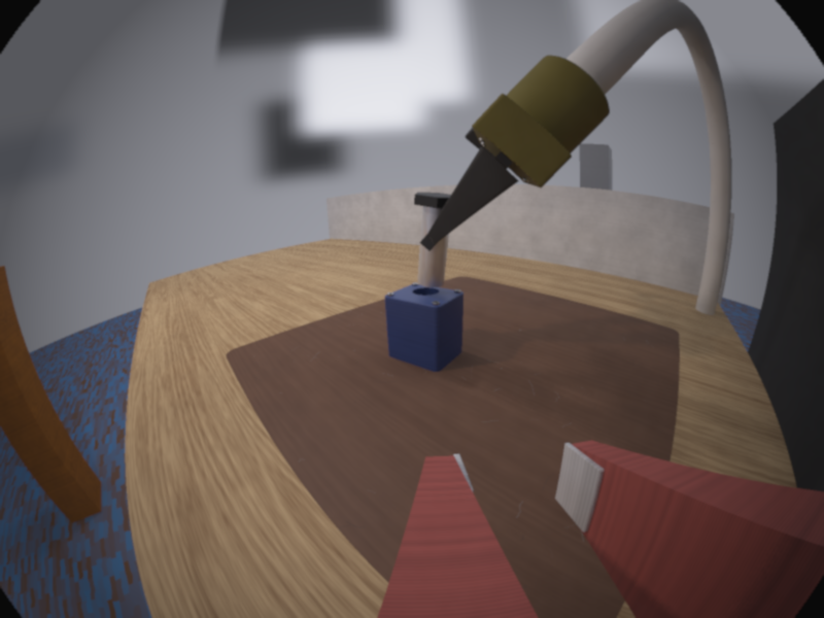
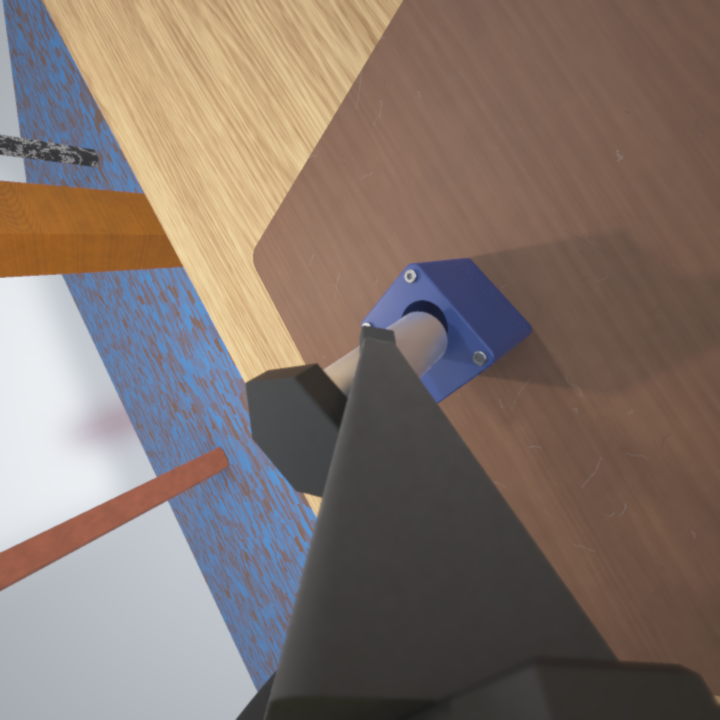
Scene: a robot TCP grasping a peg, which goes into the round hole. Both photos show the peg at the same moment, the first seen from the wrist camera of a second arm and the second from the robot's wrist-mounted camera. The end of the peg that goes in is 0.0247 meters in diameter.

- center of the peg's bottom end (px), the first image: [430, 282]
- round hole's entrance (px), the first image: [425, 291]
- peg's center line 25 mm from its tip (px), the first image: [433, 256]
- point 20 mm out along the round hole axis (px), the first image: [425, 270]
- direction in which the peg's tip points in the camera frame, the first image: [-0.06, 0.87, 0.49]
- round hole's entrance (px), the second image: [423, 326]
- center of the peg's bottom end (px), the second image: [421, 338]
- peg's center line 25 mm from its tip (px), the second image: [394, 360]
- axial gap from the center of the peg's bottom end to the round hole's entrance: 9 mm
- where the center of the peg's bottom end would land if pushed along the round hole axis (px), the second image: [431, 333]
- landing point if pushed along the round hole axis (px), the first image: [430, 291]
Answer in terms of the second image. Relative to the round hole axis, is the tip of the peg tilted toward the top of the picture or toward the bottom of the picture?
up
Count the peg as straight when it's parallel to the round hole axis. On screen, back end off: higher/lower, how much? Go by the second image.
Lower, 9°
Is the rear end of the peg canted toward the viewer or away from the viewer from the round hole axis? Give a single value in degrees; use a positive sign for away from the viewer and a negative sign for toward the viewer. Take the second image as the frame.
-1
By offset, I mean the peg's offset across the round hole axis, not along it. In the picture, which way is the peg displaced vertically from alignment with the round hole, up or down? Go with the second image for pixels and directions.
Down
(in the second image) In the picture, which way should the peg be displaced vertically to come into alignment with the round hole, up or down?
Up
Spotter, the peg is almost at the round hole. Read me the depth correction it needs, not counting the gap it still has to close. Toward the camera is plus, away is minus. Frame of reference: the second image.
-3 mm
